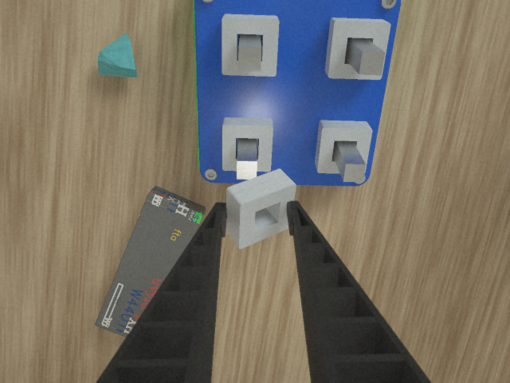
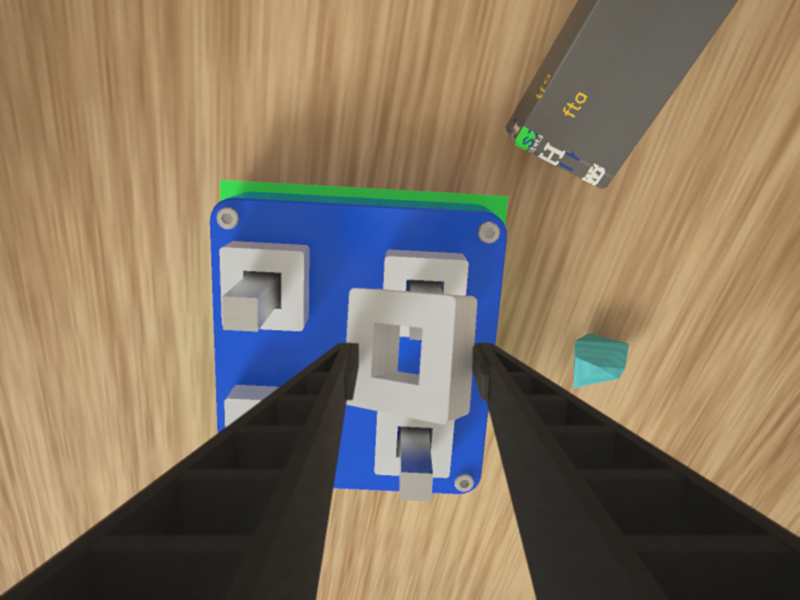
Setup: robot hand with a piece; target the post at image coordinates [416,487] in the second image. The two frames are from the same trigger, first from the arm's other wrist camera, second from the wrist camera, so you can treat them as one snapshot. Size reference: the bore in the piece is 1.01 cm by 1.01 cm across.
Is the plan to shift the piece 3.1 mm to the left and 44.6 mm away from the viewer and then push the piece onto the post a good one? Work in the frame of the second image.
No. Tilt the piece's back end 29° to the right and 18° away from the viewer, pivoting on its leading end. Turn it 3° clockwise, as seen from its back end. Then make that move, and slide it straight on.
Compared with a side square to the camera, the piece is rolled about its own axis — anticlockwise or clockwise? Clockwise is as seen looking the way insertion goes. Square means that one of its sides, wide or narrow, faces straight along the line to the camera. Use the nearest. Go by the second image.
Clockwise
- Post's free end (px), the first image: (249, 59)
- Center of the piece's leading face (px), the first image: (252, 200)
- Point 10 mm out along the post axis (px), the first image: (249, 66)
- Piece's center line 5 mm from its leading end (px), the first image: (260, 209)
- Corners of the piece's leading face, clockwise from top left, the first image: (225, 187), (280, 167), (276, 211), (225, 232)
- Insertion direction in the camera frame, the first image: [-0.01, -0.48, 0.88]
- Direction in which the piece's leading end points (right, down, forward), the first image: [-0.52, -0.59, 0.62]
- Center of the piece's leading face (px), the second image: (421, 349)
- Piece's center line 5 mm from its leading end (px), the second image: (408, 351)
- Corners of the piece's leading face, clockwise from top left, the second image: (377, 288), (478, 296), (469, 415), (370, 396)
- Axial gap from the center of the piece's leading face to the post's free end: 20.8 mm
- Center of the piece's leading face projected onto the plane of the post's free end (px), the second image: (418, 316)
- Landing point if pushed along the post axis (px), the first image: (252, 174)
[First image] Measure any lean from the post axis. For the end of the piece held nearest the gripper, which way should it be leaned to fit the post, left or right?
left
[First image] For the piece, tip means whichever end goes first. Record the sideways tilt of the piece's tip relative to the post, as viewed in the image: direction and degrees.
Left, 31°
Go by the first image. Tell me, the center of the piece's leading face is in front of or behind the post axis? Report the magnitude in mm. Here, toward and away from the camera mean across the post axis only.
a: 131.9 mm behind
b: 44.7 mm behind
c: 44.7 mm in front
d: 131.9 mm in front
b
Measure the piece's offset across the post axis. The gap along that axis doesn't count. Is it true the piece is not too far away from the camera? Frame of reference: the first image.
No
